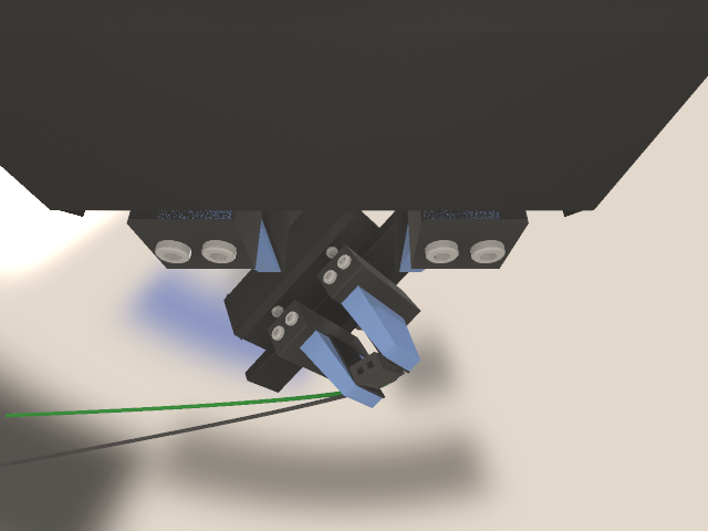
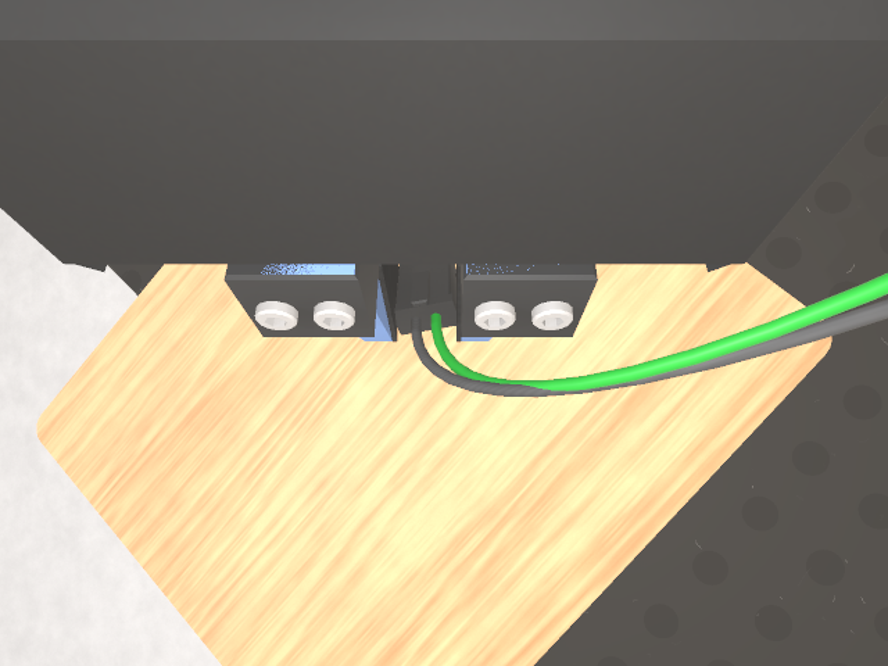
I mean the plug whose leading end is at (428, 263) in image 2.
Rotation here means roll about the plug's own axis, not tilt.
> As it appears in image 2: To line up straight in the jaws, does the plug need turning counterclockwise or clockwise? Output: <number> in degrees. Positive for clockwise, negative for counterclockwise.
14.3
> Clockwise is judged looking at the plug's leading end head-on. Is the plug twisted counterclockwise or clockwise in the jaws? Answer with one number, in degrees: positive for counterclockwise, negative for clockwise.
-14.3
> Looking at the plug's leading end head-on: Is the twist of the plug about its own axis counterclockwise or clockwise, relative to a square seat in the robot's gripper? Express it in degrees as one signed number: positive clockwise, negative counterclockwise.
14.3
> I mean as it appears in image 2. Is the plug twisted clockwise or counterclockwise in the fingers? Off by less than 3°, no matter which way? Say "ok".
counterclockwise
